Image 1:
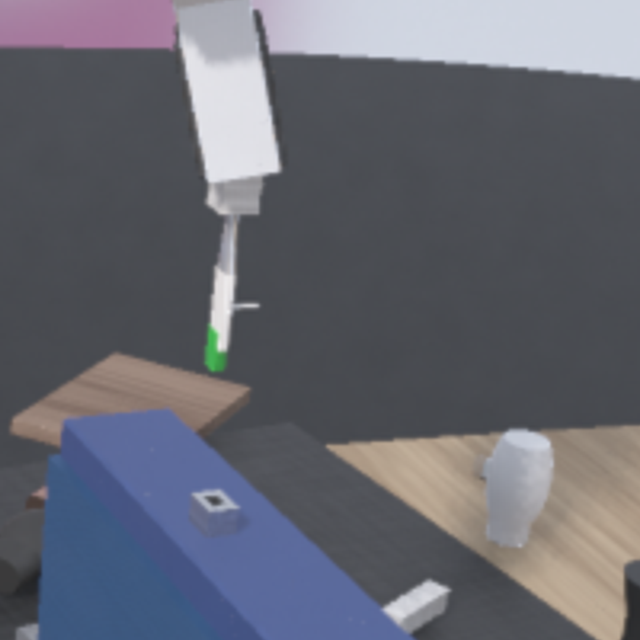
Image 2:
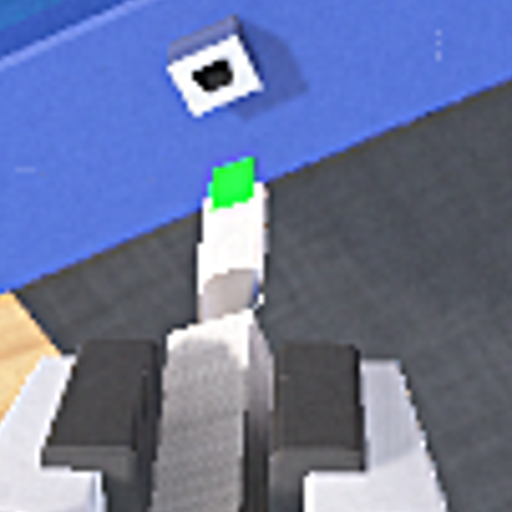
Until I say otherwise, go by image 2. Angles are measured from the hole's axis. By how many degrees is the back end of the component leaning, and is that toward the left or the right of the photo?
2°, toward the left.
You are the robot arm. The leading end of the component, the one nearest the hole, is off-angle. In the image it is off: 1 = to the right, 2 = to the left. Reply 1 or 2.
1
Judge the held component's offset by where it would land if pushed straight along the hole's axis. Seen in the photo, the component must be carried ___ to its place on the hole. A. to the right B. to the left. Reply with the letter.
B
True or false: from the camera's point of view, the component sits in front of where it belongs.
True
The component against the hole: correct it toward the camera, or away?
away
